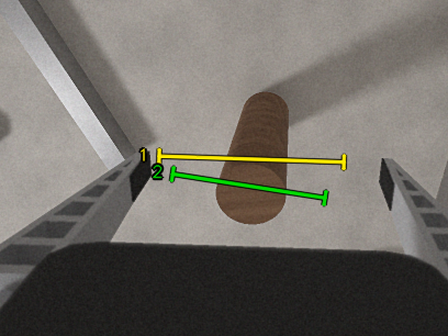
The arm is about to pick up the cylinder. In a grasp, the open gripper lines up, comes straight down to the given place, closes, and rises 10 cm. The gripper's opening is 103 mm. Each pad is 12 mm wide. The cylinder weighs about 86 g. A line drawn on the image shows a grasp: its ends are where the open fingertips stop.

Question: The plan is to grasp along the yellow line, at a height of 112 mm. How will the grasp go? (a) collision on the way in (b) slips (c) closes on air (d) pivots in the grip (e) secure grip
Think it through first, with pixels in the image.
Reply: Open fingertips: (159, 156) and (343, 162)
Way in: clear.
The fingers overlap it by 7 mm from their tips.
They meet a corner or a slope.
That's too steep for friction to hold.
Answer: b
